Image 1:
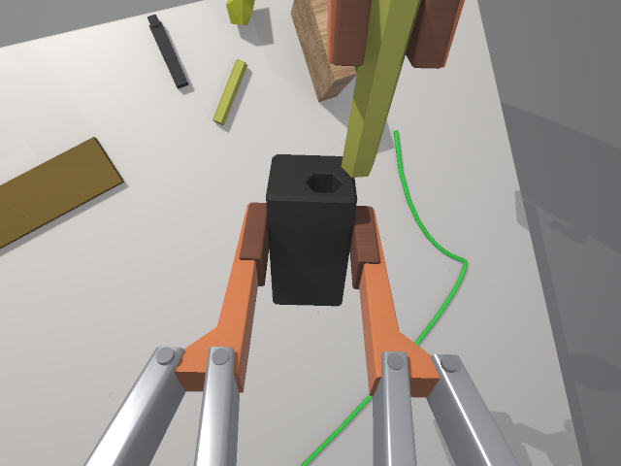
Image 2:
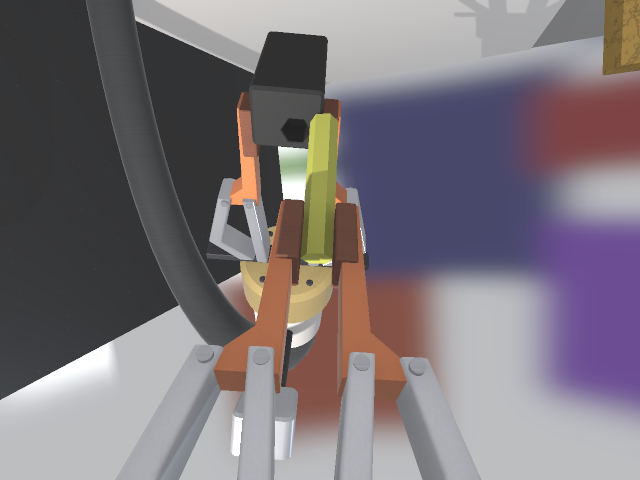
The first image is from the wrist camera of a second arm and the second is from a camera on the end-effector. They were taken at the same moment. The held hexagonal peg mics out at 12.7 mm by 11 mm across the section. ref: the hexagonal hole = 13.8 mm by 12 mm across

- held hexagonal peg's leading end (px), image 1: (357, 165)
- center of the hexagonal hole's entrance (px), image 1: (324, 182)
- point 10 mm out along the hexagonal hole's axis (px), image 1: (325, 158)
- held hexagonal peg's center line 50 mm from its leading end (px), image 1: (385, 45)
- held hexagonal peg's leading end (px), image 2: (324, 122)
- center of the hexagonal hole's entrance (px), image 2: (296, 131)
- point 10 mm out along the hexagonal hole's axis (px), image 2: (294, 143)
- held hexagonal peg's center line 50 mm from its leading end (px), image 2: (318, 223)
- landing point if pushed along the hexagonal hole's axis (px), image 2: (324, 118)
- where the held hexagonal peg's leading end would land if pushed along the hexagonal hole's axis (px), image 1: (356, 171)
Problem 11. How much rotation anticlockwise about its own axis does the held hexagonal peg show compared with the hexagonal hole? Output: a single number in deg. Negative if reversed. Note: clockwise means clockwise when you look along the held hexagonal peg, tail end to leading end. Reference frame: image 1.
8
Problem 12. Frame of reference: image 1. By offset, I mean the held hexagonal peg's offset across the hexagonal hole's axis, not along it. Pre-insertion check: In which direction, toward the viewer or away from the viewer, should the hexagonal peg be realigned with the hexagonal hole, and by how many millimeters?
Toward the viewer, 8.8 mm
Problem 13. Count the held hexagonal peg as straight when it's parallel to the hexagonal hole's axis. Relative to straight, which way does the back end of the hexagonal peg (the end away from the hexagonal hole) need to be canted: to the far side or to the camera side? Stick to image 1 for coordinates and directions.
Far side
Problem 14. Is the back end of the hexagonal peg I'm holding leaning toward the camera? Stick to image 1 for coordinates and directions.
Yes.
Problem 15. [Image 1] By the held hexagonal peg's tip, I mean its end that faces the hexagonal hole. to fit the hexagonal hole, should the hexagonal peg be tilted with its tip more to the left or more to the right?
right
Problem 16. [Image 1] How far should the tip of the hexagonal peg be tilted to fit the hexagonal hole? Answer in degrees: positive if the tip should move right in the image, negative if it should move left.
+2°
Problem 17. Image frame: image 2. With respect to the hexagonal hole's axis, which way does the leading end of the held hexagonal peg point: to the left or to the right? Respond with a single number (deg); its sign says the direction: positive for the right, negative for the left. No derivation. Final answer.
-1
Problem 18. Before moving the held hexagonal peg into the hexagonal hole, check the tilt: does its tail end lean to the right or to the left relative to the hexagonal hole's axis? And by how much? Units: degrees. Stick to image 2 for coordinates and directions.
right, 1 degree
